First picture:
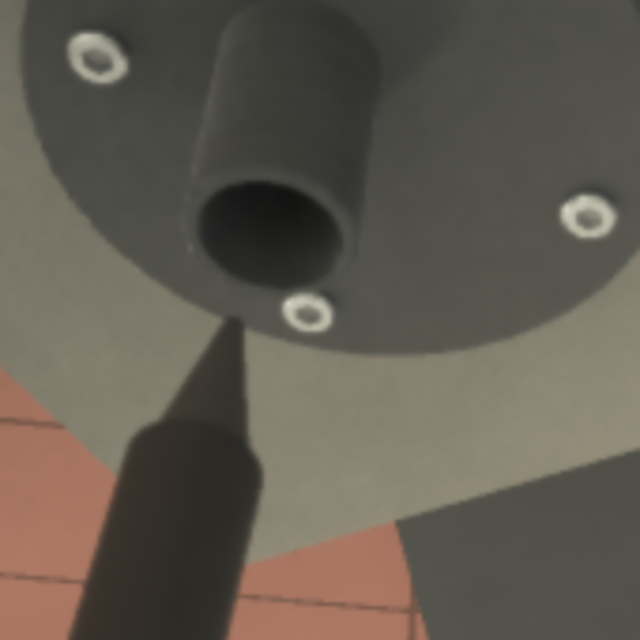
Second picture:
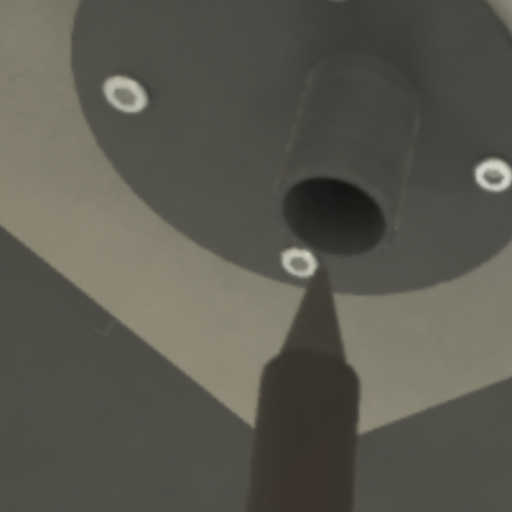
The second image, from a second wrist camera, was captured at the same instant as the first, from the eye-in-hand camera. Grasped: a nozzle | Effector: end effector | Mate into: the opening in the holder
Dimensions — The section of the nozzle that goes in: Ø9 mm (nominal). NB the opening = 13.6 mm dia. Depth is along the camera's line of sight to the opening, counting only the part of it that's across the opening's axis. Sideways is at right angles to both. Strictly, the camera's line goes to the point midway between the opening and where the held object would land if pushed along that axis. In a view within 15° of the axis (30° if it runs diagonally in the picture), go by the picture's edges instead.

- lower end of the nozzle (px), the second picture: (320, 272)
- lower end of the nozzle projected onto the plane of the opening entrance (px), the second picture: (337, 208)
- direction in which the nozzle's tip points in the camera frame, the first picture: [0.01, -0.74, 0.67]
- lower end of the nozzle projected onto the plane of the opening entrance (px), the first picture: (251, 229)
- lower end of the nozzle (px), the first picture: (233, 323)

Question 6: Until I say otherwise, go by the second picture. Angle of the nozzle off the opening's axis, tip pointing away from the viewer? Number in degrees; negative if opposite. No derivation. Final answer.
4

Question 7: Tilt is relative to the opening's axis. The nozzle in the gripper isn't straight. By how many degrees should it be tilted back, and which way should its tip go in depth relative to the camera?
4°, tip toward the camera
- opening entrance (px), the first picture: (270, 236)

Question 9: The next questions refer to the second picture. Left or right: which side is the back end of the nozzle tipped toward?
Right

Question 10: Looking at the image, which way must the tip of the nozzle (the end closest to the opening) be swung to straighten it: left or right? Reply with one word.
right
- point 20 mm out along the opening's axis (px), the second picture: (307, 323)

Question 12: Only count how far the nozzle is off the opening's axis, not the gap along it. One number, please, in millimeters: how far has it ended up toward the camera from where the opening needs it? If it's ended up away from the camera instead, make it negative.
+1.8 mm
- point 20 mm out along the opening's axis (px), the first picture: (241, 391)
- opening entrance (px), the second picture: (334, 217)
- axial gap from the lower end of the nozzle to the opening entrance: 12.4 mm
